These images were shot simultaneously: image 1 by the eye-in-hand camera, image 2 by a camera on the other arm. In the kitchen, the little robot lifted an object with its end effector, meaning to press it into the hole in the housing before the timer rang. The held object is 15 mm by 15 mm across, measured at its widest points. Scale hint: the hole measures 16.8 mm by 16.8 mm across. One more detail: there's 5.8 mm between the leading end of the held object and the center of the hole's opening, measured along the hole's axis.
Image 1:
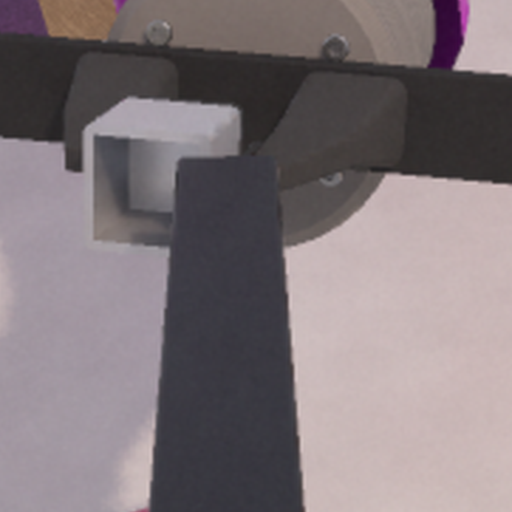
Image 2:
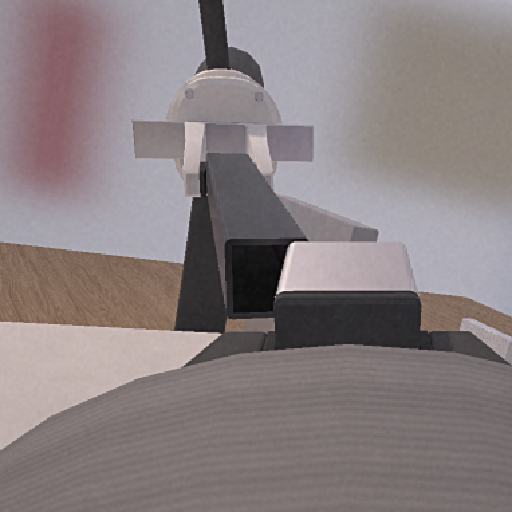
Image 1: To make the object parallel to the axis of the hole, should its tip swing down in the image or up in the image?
down

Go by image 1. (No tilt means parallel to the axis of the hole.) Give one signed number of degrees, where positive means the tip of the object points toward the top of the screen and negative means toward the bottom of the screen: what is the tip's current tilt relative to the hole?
4

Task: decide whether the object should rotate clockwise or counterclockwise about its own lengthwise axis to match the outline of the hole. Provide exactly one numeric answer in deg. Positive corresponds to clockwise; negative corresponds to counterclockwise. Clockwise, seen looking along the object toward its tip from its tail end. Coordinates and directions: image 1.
3

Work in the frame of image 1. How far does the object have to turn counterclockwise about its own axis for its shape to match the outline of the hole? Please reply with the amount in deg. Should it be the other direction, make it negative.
-3

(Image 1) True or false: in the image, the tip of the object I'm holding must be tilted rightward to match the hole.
True

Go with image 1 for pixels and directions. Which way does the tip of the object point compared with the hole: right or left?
Left
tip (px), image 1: (228, 204)
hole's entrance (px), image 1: (146, 193)
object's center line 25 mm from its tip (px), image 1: (228, 263)
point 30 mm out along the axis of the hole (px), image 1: (89, 244)
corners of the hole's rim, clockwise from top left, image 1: (93, 134), (200, 144), (197, 250), (93, 240)
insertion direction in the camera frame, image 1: [0.18, -0.37, 0.91]
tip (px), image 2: (268, 279)
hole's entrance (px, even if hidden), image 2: (347, 297)
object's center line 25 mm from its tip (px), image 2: (254, 244)
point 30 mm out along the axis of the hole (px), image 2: (347, 242)
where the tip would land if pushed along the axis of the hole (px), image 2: (264, 291)
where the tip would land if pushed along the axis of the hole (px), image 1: (236, 195)
